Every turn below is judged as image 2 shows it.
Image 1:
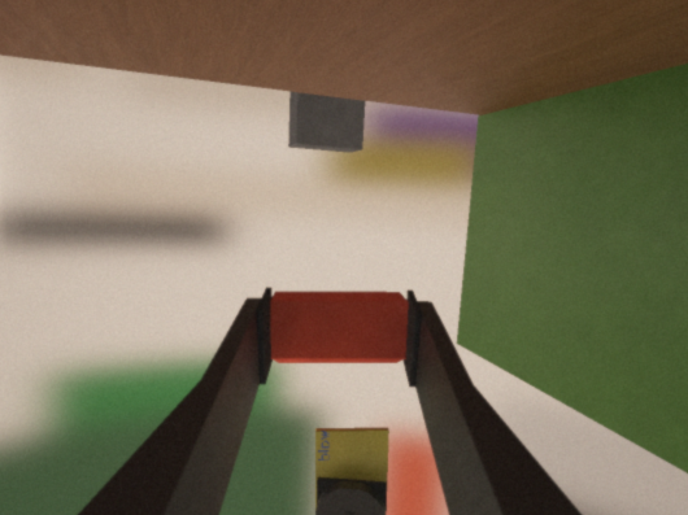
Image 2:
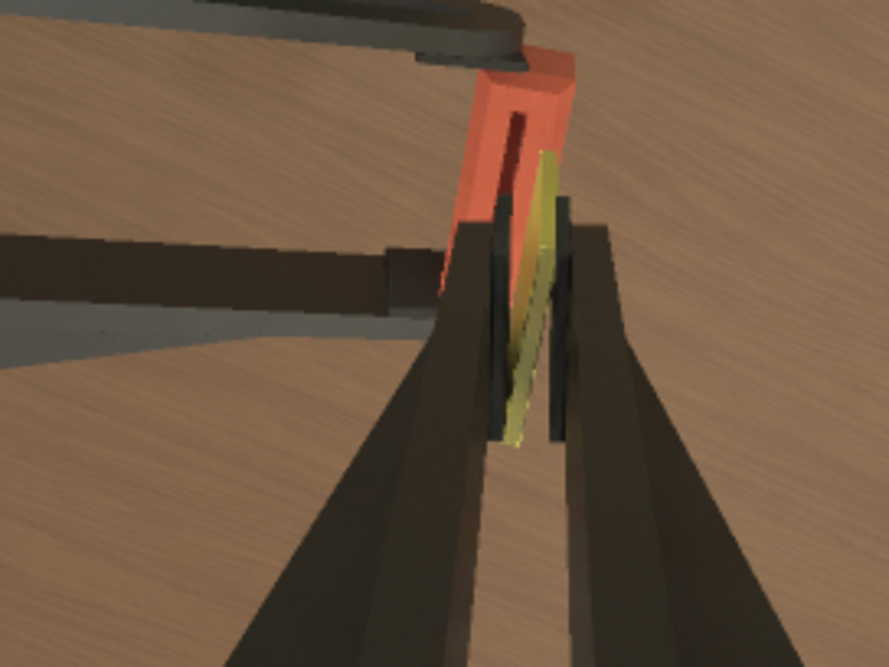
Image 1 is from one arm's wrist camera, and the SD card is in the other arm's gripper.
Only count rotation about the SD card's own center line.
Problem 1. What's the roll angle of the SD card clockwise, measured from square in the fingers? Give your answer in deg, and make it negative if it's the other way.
9
